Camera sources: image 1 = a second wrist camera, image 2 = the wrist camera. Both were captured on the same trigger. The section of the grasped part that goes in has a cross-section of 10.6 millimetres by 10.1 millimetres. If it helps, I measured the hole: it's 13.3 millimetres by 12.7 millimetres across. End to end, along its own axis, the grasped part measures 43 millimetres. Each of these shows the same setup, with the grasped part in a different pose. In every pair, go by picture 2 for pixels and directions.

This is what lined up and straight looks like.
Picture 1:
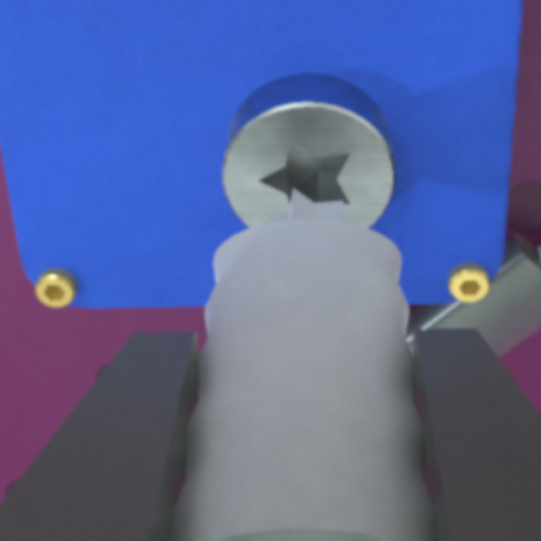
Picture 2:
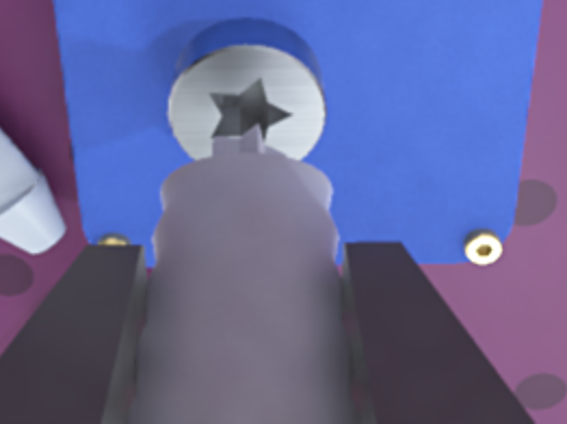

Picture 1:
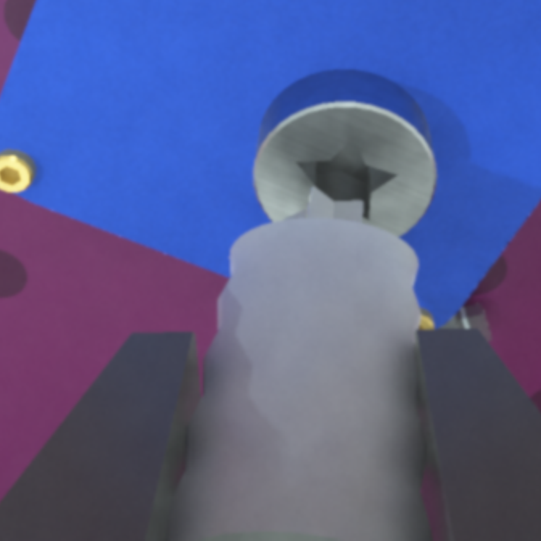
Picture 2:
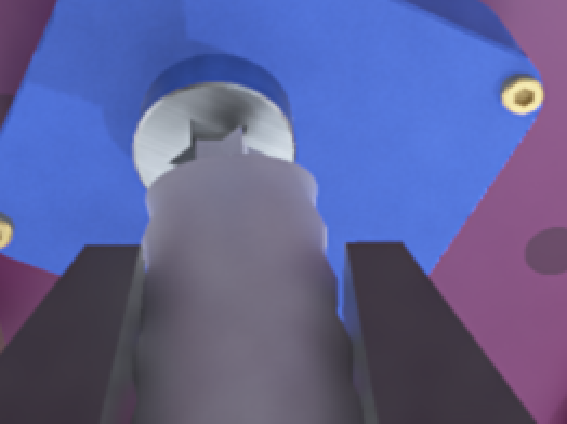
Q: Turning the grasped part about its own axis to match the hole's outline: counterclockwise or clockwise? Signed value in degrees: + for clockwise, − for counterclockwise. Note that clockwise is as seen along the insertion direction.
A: 27
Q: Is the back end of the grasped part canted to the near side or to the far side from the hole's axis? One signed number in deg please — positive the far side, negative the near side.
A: 1
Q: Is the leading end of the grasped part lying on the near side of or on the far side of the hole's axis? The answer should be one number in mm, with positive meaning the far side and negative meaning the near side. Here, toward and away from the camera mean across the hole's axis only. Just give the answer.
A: -2.8
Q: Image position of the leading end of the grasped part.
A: [229, 156]

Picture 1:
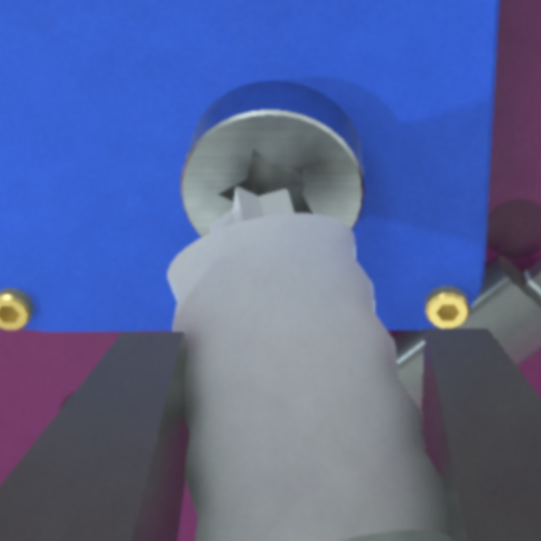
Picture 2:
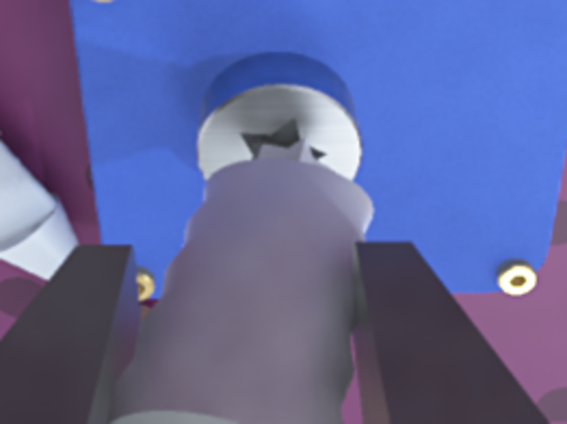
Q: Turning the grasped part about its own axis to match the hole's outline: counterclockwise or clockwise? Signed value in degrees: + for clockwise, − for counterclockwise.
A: 3
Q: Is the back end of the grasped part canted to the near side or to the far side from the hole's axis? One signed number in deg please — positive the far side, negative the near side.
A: -7
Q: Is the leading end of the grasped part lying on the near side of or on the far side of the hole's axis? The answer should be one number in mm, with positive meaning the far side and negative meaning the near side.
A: -0.7
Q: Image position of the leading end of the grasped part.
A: [296, 166]
